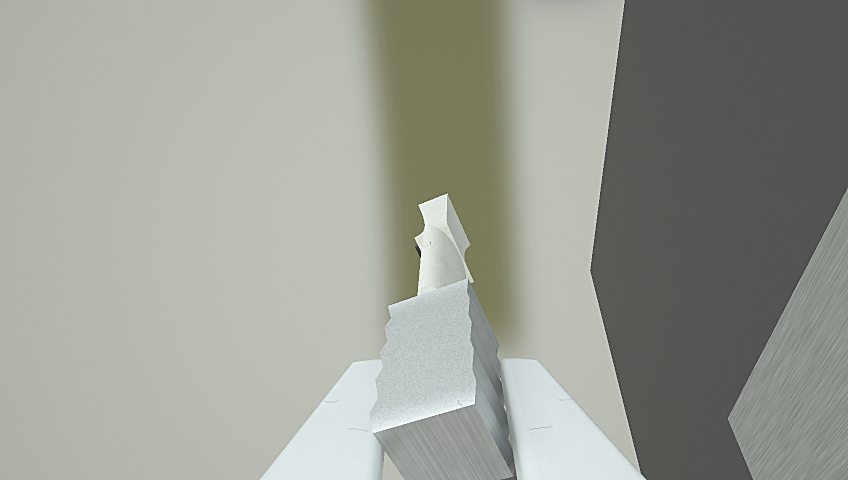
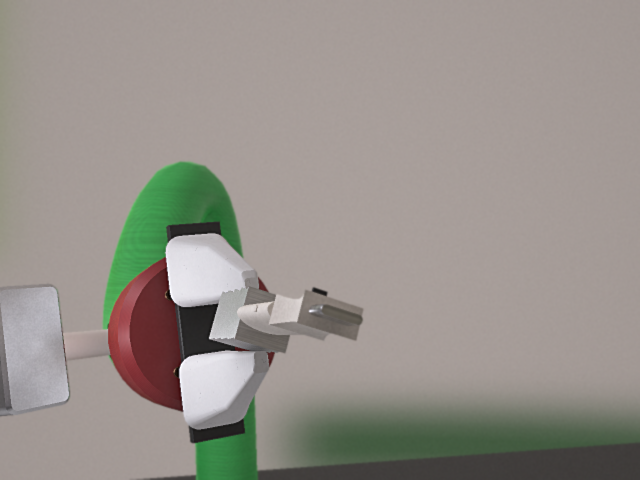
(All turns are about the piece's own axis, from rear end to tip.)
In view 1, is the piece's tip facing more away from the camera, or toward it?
away

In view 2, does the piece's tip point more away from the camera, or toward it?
toward

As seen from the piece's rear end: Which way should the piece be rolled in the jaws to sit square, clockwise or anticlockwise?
clockwise
